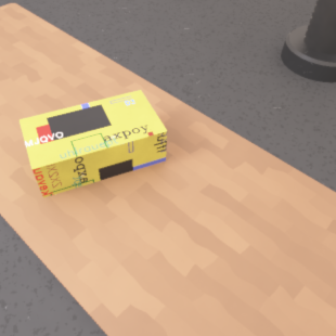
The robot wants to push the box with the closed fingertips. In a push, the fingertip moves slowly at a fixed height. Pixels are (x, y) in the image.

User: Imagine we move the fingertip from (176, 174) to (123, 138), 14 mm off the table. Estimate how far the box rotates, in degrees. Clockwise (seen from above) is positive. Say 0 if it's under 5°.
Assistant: -22
